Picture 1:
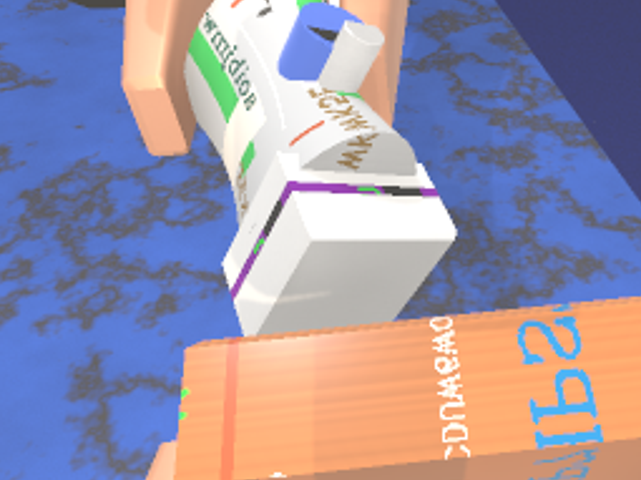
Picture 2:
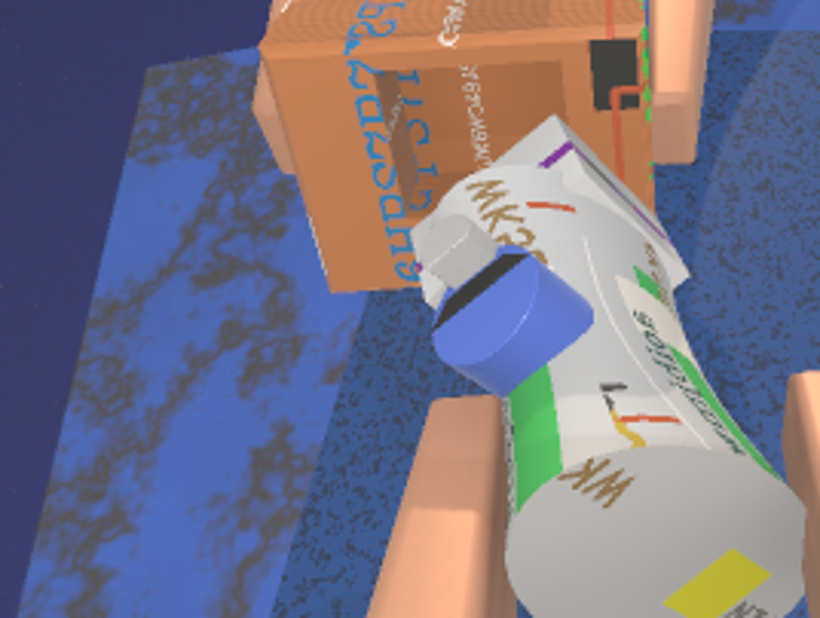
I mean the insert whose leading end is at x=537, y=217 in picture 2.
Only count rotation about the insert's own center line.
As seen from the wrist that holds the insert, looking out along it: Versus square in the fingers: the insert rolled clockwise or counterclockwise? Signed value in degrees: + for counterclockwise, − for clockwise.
31.9

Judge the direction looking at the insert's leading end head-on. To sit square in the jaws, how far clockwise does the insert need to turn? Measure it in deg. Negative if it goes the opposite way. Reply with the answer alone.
-31.9

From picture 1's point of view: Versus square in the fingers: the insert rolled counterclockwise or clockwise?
Clockwise
